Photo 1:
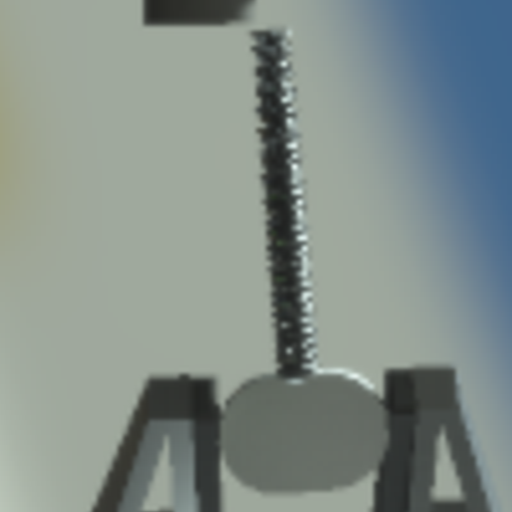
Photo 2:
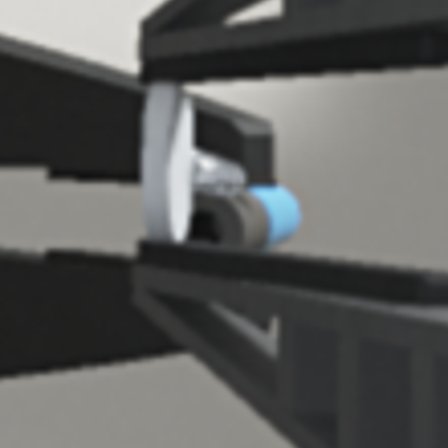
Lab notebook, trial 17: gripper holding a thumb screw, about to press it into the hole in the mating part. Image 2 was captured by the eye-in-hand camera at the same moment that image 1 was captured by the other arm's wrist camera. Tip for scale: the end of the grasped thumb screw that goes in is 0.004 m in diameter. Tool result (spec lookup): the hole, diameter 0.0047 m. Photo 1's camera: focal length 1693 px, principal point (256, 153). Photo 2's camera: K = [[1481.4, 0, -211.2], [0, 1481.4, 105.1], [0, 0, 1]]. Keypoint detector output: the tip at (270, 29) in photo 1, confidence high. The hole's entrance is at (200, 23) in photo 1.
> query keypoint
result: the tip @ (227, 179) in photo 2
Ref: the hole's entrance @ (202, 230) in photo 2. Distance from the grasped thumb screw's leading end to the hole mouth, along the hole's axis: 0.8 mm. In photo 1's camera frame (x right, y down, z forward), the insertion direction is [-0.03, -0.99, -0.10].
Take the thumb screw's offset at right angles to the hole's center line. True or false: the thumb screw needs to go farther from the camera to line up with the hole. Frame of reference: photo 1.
False
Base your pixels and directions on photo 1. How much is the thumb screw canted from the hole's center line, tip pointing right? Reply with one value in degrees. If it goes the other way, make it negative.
-3
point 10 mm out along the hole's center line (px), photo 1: (204, 142)
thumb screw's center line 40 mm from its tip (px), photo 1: (307, 481)
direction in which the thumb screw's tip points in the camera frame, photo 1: [-0.08, -0.99, -0.11]
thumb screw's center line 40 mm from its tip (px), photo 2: (158, 159)
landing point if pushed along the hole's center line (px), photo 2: (229, 179)
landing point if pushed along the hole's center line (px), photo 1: (270, 20)
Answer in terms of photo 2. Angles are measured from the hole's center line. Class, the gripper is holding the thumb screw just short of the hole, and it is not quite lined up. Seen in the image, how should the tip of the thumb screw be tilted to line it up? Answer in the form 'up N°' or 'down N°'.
up 3°
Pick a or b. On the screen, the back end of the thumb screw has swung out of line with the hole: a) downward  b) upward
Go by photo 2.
b
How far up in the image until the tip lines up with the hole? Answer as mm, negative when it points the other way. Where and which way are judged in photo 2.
-5.9
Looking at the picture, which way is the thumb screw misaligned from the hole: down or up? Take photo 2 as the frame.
Up
